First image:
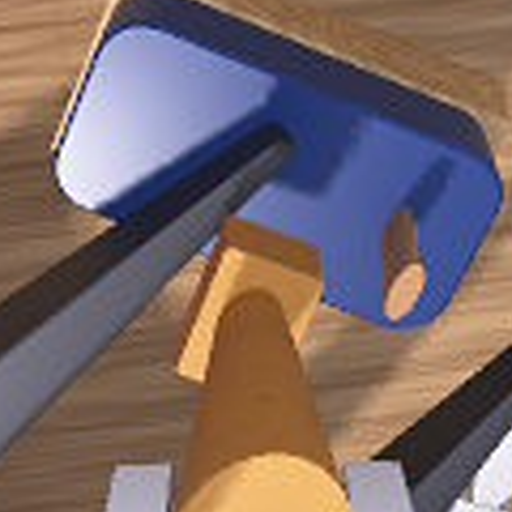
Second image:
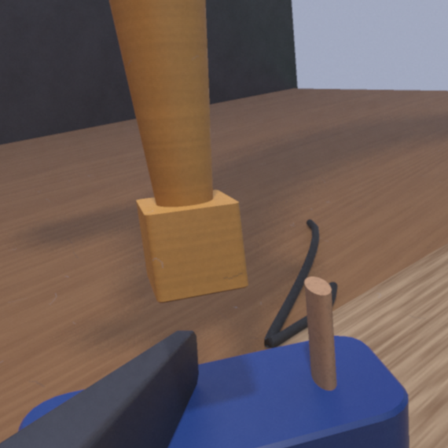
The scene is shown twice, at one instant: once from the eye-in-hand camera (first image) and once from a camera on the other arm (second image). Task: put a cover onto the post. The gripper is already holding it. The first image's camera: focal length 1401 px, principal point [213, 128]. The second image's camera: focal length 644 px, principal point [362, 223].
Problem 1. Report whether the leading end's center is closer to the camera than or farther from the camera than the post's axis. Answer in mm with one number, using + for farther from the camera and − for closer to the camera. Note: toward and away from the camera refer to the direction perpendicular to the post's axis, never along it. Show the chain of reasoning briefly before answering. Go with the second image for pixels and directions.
The second image: leading end at [195, 281], post at [317, 285]
The first image: leading end at [248, 288], post at [404, 292]
Let g be the gap along the axis, d the offset away from the second image's camera, and s the offset to the right in the second image
s ≈ -23.3 mm
In the second image it looks 2.4 mm out along the axis: 0.92 g + 0.39 d + 0.04 s = 2.4
In the first image it looks -3.6 mm out along the axis: 0.48 g - 0.64 d + 0.6 s = -3.6
Solving: g = 8.0 mm, d = -10.2 mm
Final answer: -10.2

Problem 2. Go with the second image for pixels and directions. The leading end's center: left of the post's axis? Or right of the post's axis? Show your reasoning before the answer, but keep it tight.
Leading end at [195, 281], post at [317, 285]
Gap along the axis ≈ 7.9 mm
Pushed straight on, it lands at [200, 320]
Its miss has a component of 119.7 px left
Scale that way ≈ 5.15 px/mm
Offset = 119.7 / 5.15 = 23.2 mm
Final answer: Left

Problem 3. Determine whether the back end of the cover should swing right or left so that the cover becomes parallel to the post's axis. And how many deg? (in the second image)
Right, 1 degree

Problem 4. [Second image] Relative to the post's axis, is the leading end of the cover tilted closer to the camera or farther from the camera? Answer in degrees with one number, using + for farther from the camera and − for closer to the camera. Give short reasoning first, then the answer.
If it were straight, the cover would be seen about 69° from end-on
It's seen about 75° from end-on
Its back end leans 75 - 69 = 6° farther from the camera, so its leading end points closer to the camera
Final answer: -6
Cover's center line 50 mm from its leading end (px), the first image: [254, 446]
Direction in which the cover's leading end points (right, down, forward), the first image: [0.01, -0.27, 0.96]
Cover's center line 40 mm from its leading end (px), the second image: [165, 56]
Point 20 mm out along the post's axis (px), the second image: [311, 192]
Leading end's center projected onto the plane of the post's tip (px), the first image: [250, 265]

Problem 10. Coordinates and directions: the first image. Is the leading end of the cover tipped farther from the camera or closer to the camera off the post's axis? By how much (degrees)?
Farther, 6 degrees
